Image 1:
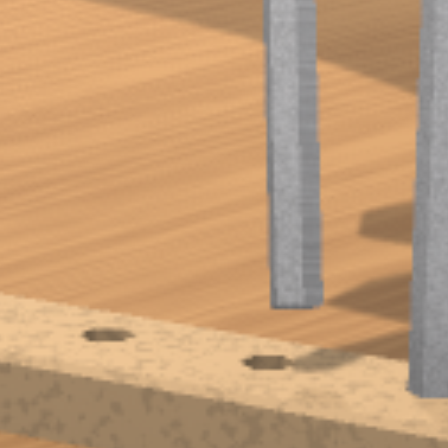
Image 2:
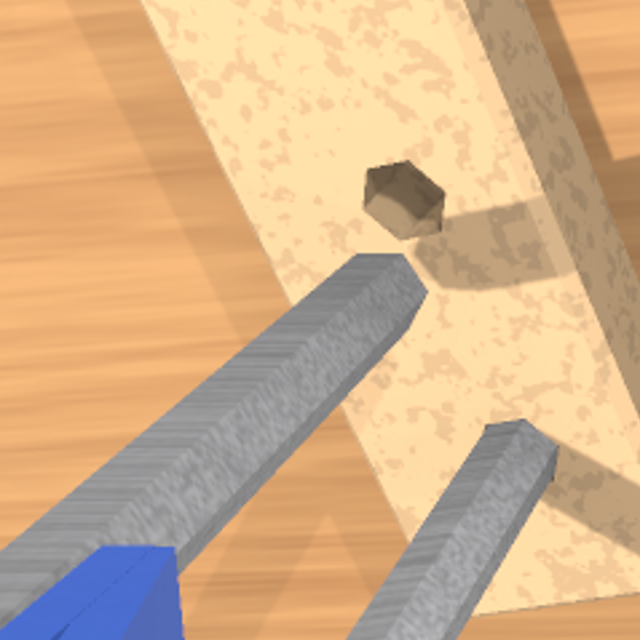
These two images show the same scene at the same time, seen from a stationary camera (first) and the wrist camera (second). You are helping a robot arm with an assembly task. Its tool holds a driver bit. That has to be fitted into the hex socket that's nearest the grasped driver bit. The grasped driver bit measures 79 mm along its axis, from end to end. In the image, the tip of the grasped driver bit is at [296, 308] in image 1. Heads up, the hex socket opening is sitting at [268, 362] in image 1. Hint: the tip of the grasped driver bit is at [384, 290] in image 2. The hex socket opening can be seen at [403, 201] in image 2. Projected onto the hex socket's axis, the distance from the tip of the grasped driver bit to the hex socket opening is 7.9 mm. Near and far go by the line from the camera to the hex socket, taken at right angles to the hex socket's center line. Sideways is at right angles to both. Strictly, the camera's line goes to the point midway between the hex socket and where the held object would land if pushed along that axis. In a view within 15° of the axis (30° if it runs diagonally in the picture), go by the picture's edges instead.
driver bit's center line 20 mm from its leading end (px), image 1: [293, 156]

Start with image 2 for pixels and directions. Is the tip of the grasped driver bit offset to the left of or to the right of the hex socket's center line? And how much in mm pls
right, 3.4 mm
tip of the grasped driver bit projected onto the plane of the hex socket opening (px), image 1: [294, 366]
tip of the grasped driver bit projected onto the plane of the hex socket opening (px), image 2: [424, 243]

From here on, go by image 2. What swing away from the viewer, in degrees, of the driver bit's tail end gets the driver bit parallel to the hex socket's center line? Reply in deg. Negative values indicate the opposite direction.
18

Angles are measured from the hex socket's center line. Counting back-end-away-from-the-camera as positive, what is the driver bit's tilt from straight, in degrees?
-18 degrees

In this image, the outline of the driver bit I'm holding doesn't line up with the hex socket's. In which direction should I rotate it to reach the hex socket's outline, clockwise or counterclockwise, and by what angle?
Counterclockwise, 16°.

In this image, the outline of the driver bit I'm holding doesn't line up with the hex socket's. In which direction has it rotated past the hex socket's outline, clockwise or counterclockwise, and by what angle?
Clockwise, 16°.
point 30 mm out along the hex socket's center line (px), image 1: [275, 140]
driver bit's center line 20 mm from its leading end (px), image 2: [304, 365]

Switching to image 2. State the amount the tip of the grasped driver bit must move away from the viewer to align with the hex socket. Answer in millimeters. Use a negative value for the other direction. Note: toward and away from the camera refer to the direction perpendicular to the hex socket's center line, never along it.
-2.0

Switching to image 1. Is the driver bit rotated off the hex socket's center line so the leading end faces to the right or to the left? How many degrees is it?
right, 3°

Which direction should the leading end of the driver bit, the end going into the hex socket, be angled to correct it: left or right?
left

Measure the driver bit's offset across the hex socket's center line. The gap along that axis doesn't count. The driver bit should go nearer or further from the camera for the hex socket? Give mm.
Further, 1.9 mm.

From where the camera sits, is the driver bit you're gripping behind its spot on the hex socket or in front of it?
In front
